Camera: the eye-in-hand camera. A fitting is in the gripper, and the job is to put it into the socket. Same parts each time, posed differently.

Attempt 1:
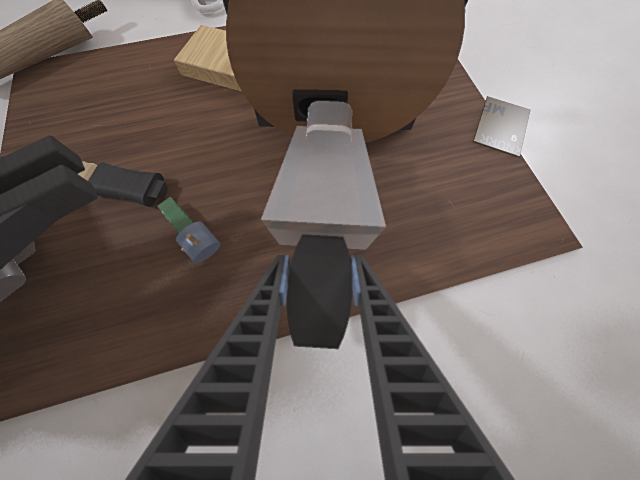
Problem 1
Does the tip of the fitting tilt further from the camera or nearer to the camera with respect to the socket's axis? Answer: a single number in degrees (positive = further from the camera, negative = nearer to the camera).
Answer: -7

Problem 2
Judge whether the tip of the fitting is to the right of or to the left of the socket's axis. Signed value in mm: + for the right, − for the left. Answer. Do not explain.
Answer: +5.1

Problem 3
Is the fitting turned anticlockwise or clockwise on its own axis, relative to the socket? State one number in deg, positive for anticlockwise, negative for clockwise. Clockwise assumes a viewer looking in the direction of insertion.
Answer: 0
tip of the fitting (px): (330, 109)
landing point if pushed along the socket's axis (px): (330, 102)
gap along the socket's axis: 4.4 mm

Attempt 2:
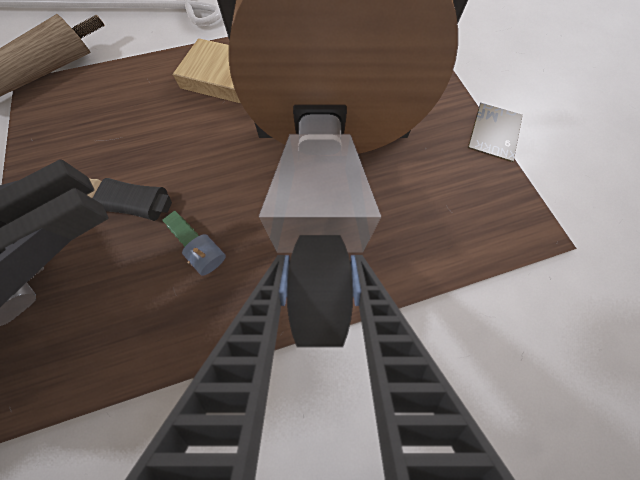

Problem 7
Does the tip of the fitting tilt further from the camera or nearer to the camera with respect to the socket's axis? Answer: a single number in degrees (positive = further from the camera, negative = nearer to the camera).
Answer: 0

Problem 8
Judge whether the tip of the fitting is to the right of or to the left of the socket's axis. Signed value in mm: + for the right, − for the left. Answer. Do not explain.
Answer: 0.0

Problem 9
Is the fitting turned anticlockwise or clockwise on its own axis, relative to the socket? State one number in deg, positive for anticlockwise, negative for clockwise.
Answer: 0
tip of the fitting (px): (320, 122)
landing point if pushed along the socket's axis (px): (320, 122)
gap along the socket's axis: 0.1 mm

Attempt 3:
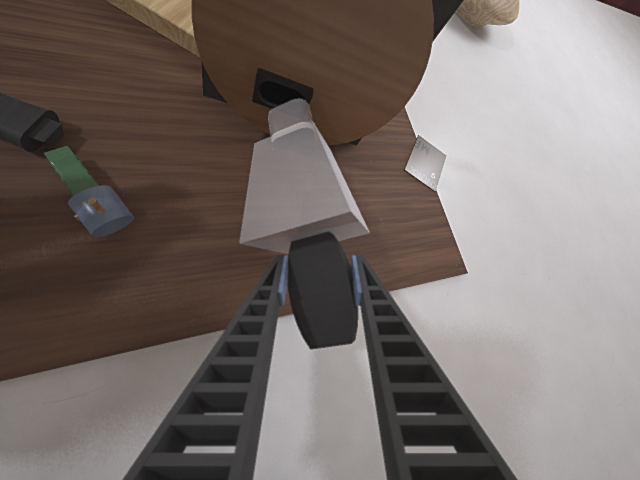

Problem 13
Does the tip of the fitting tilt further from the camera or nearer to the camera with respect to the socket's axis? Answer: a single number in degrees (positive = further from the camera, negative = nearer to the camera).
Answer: -5

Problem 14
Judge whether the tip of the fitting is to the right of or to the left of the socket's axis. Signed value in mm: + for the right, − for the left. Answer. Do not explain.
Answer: +3.8

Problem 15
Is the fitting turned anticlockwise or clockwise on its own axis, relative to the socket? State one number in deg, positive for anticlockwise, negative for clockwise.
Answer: +40
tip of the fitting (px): (288, 111)
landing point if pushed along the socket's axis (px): (289, 102)
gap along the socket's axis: 5.7 mm

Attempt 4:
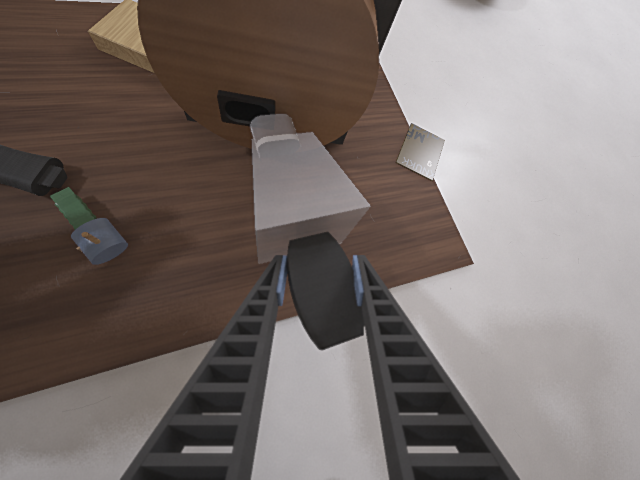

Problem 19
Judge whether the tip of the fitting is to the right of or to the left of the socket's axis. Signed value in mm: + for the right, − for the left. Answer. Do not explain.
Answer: +11.9

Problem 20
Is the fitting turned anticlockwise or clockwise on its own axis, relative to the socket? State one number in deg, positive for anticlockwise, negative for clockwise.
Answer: 0
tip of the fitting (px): (271, 123)
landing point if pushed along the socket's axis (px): (271, 117)
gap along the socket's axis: 3.4 mm

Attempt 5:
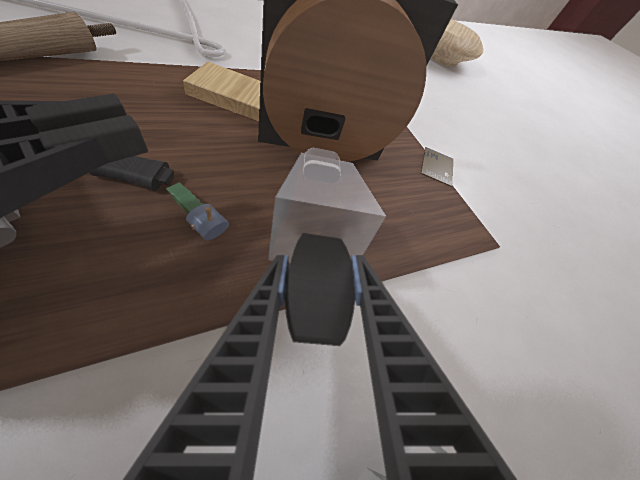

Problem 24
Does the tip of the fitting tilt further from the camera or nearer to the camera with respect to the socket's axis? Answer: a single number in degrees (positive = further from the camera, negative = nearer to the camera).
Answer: +6

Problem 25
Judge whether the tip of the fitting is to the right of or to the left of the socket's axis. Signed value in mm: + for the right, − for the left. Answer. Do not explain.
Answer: -2.0

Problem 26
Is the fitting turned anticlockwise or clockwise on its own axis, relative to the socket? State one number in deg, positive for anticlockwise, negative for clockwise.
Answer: 0
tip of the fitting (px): (322, 157)
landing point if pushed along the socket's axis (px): (319, 127)
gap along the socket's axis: 29.3 mm

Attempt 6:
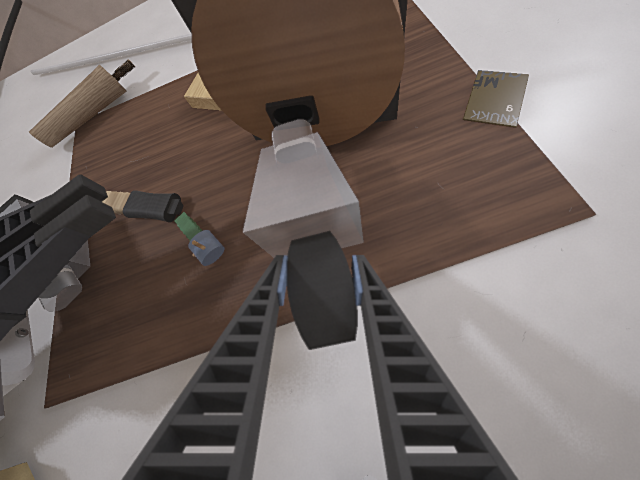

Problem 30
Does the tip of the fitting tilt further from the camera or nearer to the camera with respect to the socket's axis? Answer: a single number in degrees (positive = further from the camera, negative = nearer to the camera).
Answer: +4

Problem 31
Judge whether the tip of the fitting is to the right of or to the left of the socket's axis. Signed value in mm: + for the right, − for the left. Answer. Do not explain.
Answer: -0.6

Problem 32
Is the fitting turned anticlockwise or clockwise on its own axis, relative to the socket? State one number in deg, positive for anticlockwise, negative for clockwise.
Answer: 0
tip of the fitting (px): (291, 130)
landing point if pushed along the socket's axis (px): (292, 113)
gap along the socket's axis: 11.8 mm

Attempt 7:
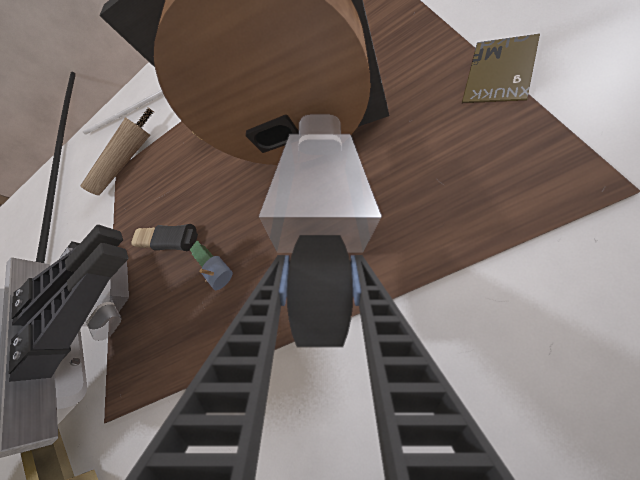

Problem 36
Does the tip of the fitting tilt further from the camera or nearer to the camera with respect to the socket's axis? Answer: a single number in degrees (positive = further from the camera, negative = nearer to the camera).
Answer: -1

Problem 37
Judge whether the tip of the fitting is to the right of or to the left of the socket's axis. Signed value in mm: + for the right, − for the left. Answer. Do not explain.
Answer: +24.8

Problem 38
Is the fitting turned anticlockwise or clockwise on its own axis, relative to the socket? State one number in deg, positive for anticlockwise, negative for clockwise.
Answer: -23
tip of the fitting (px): (319, 122)
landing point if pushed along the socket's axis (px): (319, 120)
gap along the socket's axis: 1.5 mm

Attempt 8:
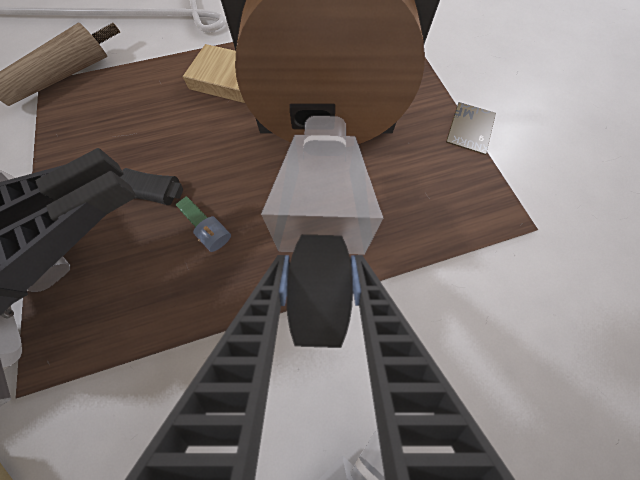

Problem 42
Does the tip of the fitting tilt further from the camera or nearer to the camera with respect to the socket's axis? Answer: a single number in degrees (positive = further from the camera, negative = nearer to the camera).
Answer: +1

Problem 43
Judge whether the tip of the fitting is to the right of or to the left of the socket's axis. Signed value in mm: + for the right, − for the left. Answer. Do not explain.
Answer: +7.2

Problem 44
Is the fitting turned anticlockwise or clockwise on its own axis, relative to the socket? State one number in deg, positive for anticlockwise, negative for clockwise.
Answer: 0
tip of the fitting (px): (325, 124)
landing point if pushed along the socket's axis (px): (325, 97)
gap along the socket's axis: 18.9 mm
